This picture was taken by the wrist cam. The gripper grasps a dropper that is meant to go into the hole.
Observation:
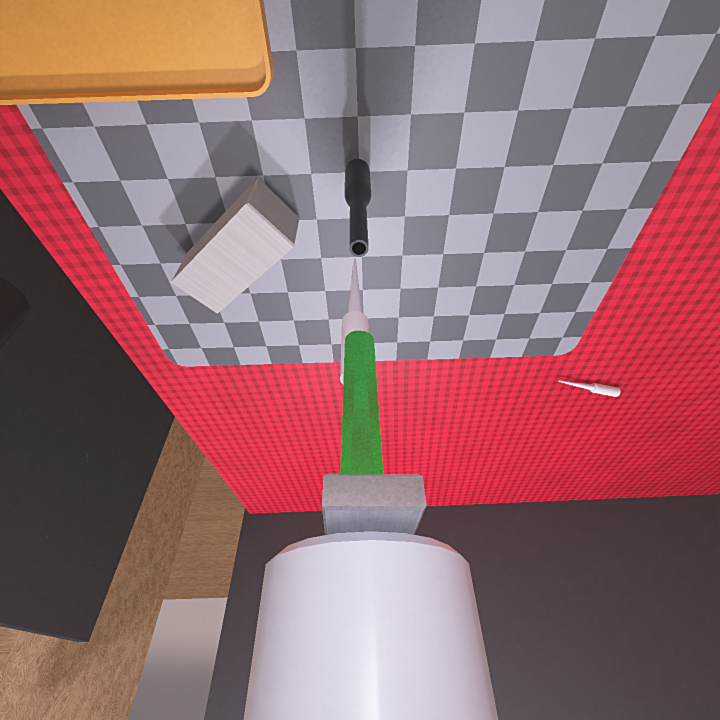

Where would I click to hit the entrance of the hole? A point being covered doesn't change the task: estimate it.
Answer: (358, 248)

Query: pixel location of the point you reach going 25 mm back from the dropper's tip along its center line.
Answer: (354, 288)

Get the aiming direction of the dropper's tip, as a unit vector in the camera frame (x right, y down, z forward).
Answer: [-0.01, -0.73, 0.68]

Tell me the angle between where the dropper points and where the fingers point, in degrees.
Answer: 0

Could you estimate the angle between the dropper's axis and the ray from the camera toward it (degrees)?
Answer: 32

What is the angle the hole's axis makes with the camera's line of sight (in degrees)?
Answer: 31

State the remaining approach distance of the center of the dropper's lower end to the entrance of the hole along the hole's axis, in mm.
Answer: 7 mm

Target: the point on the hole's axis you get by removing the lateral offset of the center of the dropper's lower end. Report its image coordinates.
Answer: (359, 255)

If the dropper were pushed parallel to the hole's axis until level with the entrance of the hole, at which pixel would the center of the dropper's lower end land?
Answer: (354, 252)

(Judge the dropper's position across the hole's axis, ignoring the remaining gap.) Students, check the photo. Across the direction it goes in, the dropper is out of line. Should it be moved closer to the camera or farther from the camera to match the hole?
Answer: Closer

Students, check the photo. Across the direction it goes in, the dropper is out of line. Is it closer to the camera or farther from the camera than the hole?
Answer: Farther

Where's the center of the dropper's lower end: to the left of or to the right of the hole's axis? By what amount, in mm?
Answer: 2 mm left

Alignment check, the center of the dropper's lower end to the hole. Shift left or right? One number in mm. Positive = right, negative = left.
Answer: 2

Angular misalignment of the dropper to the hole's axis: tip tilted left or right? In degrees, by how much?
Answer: 0°
